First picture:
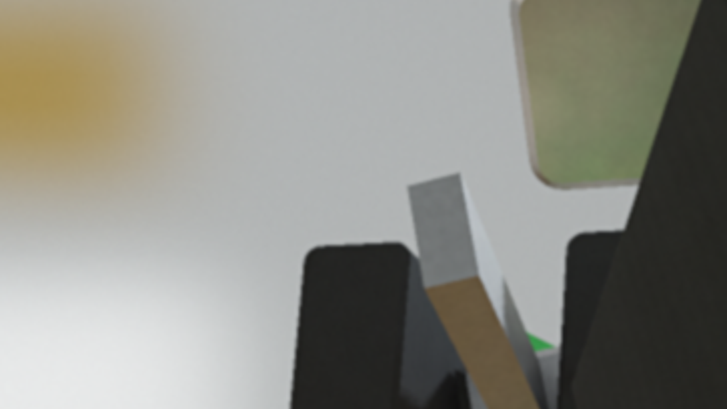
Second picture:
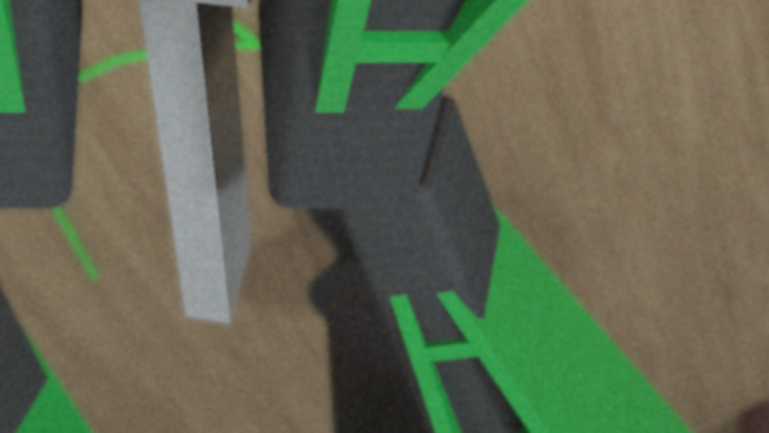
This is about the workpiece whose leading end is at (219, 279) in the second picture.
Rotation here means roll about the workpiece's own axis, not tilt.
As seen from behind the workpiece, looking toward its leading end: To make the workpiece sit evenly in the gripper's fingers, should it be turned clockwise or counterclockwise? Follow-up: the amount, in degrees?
Counterclockwise, 15 deg
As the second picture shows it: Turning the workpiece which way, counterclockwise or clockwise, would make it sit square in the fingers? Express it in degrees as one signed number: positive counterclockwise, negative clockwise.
+15
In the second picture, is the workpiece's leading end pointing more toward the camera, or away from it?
Away
